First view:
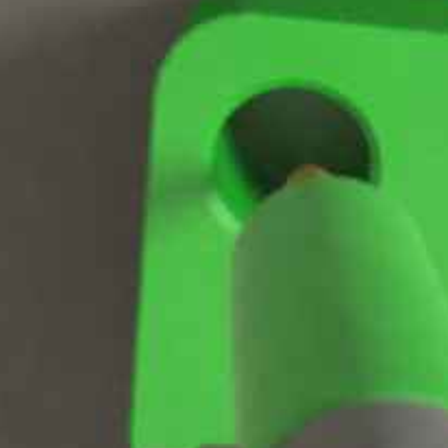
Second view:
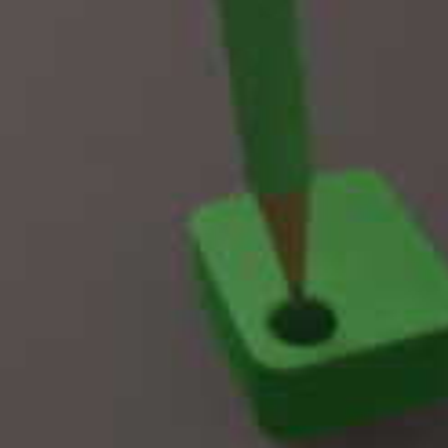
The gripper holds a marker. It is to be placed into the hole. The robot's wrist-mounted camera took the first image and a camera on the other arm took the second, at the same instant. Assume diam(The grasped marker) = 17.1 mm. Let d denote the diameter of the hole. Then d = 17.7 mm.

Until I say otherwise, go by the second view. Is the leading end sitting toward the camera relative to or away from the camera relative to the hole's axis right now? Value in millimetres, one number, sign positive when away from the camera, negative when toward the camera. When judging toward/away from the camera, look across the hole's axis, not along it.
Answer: 1

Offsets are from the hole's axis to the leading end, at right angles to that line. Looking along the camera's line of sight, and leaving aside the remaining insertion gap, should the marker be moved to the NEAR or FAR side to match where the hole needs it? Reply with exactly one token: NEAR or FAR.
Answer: NEAR

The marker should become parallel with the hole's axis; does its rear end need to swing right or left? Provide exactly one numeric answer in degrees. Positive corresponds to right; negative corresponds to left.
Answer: 5

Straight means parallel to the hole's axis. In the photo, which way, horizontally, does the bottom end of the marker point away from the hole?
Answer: Right

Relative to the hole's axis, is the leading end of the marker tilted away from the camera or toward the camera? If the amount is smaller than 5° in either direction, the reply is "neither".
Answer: neither

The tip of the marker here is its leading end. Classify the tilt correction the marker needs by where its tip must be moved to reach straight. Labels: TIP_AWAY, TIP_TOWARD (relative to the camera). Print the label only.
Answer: TIP_AWAY

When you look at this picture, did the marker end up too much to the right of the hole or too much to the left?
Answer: left

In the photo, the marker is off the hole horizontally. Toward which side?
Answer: The left side
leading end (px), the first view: [305, 169]
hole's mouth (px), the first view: [290, 167]
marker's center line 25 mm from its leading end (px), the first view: [318, 227]
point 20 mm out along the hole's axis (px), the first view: [280, 221]
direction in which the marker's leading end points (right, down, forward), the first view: [-0.14, -0.20, 0.97]
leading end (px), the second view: [300, 311]
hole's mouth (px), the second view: [303, 320]
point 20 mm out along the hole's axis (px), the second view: [301, 259]
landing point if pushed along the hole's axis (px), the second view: [300, 316]
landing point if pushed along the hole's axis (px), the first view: [305, 165]

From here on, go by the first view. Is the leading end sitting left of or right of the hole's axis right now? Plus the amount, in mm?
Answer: 2 mm right

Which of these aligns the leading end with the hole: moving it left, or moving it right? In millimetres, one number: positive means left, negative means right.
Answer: 2
